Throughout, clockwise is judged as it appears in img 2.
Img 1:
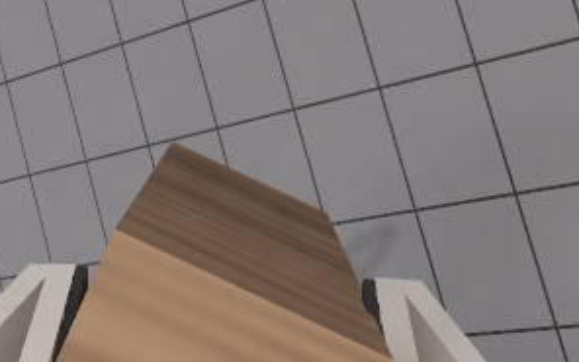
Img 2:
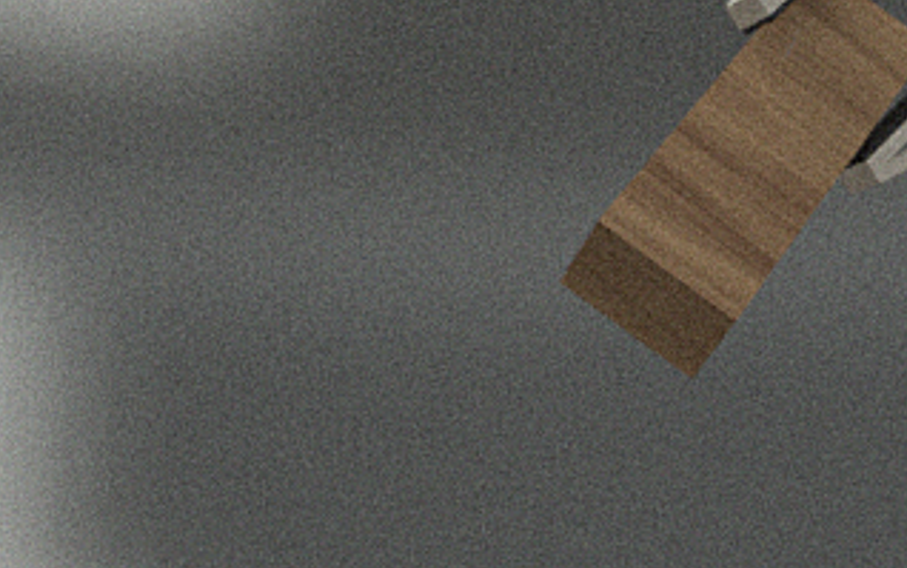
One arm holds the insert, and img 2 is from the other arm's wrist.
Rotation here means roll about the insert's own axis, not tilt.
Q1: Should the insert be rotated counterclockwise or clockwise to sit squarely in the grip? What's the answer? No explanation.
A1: clockwise
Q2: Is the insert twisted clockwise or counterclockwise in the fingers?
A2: counterclockwise
